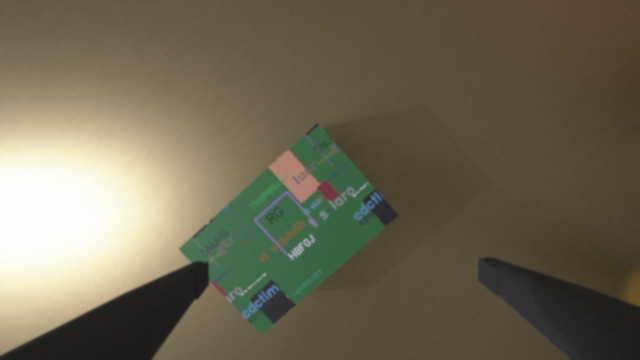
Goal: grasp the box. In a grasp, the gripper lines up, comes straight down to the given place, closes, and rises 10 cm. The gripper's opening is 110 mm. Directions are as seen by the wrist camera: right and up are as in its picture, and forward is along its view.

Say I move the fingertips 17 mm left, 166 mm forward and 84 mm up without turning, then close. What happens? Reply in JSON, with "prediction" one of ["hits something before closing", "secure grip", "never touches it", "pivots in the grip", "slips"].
{"prediction": "slips"}

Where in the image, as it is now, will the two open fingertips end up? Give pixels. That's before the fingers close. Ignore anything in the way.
(251, 128) and (373, 127)
